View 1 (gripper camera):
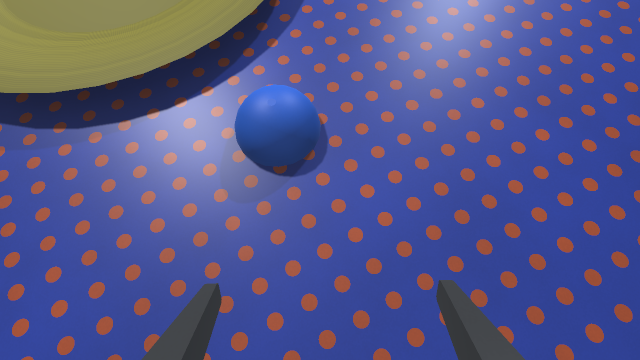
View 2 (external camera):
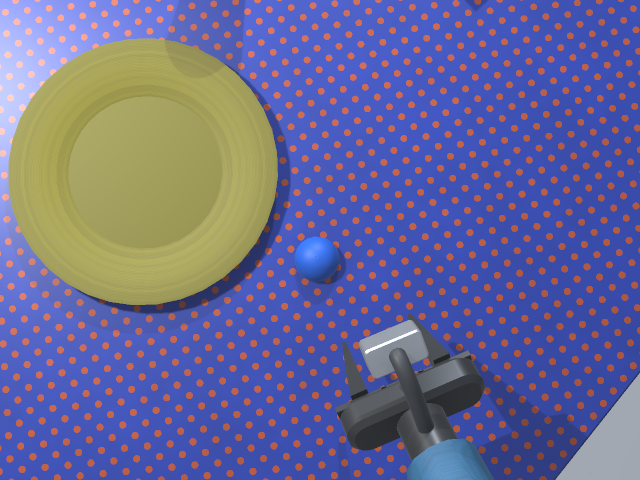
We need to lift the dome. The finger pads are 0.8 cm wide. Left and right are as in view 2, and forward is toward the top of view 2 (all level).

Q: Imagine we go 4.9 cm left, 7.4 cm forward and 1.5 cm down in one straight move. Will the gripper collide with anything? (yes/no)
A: no
